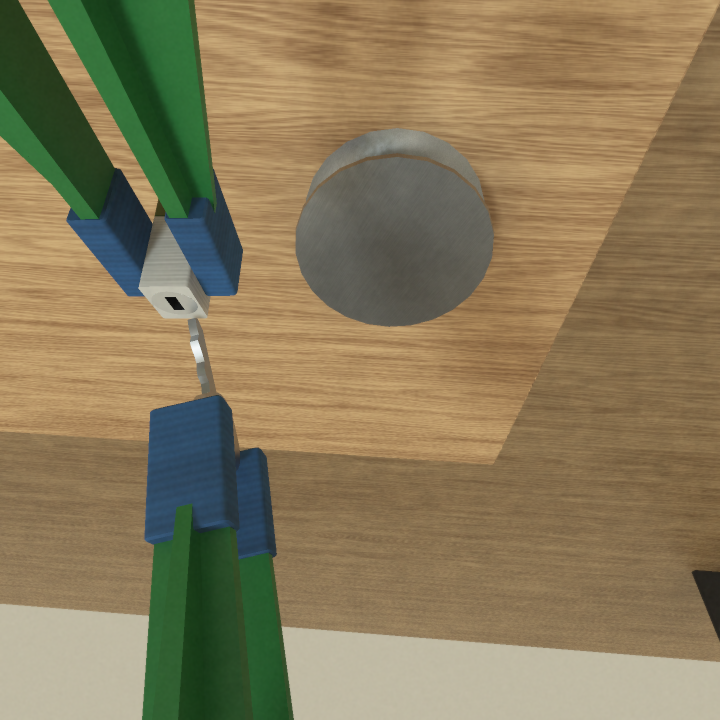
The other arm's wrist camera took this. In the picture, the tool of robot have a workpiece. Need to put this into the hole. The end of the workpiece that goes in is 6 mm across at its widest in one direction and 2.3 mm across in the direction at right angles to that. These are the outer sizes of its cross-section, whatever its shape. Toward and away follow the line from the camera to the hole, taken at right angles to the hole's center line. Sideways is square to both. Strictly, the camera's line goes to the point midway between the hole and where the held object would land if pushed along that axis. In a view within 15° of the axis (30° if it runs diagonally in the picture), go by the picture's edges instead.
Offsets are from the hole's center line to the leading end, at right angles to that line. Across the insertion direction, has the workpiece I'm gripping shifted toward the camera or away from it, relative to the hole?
It has shifted away from the camera.

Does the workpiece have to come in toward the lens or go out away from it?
in

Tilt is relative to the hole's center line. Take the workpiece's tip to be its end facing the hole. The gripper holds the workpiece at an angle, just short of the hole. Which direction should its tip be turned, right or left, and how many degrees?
Right, 20 degrees

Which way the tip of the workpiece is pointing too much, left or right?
It points too much to the left.

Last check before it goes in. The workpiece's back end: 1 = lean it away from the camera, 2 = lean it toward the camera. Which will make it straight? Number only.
2

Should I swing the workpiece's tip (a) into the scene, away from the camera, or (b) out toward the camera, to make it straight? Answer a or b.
a

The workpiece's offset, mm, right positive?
5.3 mm
